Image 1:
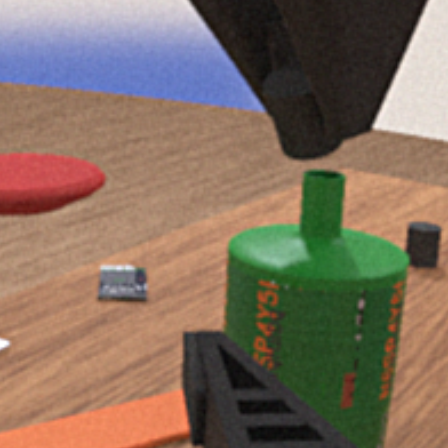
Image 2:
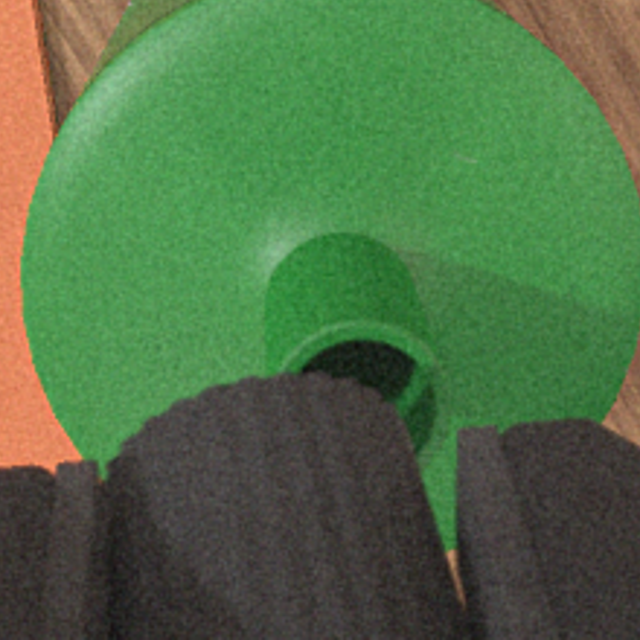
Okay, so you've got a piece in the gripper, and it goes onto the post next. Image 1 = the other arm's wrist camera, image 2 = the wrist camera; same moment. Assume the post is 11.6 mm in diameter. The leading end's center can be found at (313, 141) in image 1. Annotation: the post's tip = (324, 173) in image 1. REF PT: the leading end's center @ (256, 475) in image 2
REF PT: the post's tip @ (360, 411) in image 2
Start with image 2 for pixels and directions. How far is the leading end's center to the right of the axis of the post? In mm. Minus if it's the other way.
-6.5
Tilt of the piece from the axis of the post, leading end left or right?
left
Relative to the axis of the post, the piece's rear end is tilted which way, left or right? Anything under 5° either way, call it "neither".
right
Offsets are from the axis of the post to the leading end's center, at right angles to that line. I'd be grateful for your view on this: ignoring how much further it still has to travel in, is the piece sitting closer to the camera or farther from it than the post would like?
closer
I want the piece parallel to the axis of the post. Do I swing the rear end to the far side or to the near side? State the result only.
near side
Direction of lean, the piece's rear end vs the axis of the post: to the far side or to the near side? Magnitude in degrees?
28° to the far side
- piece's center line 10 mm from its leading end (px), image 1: (304, 110)
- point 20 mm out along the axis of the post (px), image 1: (329, 99)
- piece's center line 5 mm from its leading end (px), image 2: (273, 559)
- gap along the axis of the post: 7.4 mm
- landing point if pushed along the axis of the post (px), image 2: (255, 412)
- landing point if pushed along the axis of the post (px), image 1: (311, 168)
